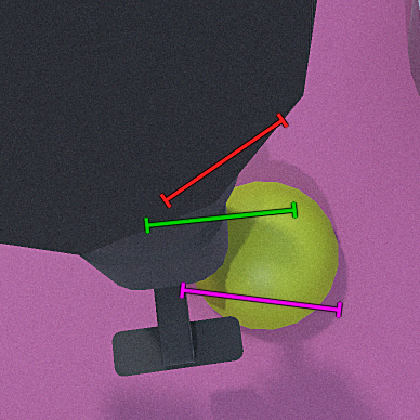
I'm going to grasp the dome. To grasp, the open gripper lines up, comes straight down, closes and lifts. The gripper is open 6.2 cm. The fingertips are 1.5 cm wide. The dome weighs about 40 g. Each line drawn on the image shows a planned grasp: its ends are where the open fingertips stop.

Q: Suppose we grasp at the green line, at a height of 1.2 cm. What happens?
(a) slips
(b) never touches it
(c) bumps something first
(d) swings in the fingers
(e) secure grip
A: c
